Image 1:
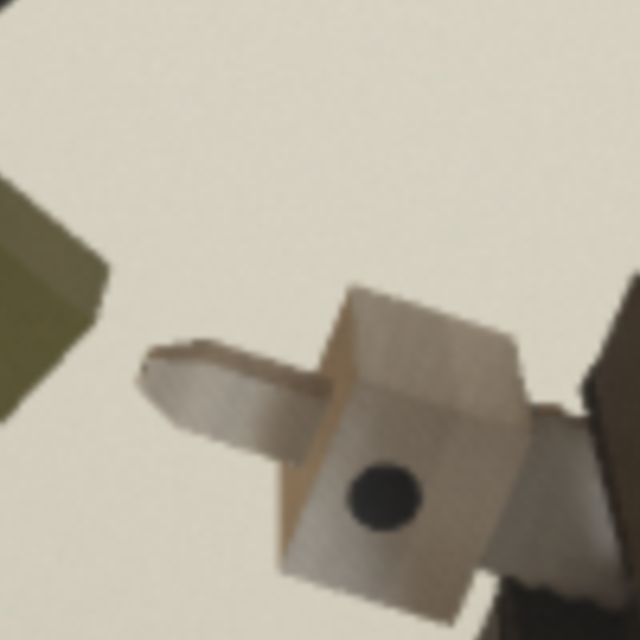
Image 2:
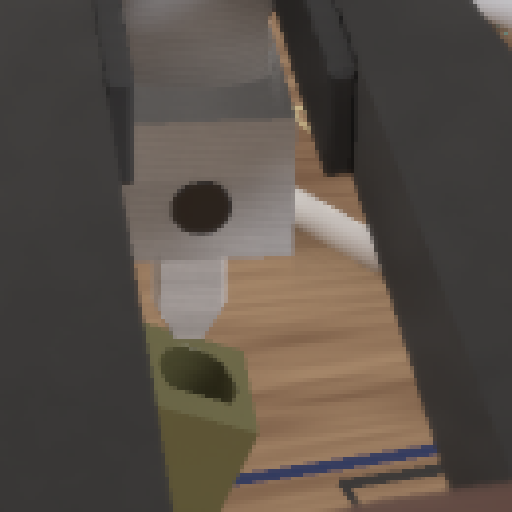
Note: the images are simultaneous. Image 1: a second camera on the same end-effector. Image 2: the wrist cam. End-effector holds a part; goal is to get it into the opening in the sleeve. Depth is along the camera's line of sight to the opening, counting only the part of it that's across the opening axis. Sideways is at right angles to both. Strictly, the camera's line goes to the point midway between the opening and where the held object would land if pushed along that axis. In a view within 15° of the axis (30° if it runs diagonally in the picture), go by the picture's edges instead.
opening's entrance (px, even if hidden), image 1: (57, 344)
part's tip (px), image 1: (143, 367)
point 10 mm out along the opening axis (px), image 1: (167, 433)
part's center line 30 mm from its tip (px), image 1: (549, 498)
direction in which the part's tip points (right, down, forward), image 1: [-0.93, -0.33, -0.14]
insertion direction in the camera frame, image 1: [-0.74, -0.65, -0.15]
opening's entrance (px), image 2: (198, 376)
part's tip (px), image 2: (188, 332)
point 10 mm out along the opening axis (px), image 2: (241, 285)
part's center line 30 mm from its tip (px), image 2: (192, 17)
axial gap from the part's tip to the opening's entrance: 5.2 mm
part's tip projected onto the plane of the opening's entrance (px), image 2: (165, 379)
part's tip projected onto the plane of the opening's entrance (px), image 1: (85, 320)

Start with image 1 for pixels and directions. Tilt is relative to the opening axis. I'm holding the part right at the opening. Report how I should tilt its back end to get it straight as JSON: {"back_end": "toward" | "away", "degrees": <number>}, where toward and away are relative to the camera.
{"back_end": "away", "degrees": 5}

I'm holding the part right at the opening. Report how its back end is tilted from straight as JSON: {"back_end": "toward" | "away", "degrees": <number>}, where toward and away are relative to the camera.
{"back_end": "toward", "degrees": 5}

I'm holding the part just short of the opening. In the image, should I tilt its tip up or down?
Up

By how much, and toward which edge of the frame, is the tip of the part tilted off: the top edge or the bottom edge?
20° toward the bottom edge

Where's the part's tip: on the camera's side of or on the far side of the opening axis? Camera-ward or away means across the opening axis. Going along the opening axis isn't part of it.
camera's side

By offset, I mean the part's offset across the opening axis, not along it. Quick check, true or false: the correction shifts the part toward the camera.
False

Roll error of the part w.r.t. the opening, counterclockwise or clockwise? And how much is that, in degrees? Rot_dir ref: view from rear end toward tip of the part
0°

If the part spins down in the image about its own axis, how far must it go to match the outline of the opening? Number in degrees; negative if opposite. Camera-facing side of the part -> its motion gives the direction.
0
